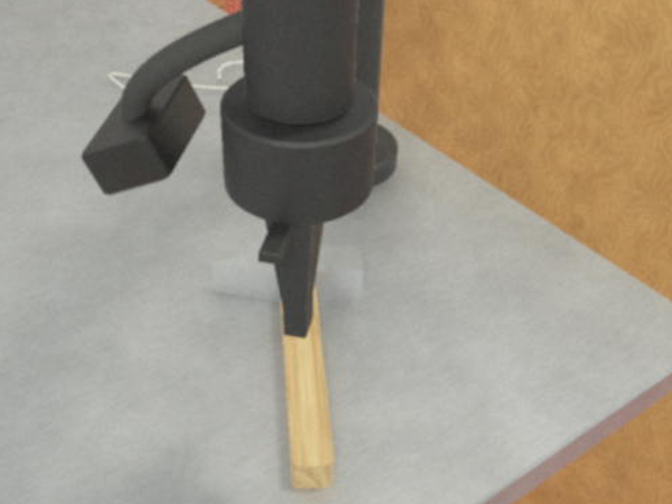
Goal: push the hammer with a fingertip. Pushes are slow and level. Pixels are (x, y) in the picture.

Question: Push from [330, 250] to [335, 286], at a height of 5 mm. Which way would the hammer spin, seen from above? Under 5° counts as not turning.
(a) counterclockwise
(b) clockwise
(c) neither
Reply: b

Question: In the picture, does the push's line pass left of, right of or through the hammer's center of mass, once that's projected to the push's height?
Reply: Right of it

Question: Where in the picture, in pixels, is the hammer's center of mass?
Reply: [301, 283]

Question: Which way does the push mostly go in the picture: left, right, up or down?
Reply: down
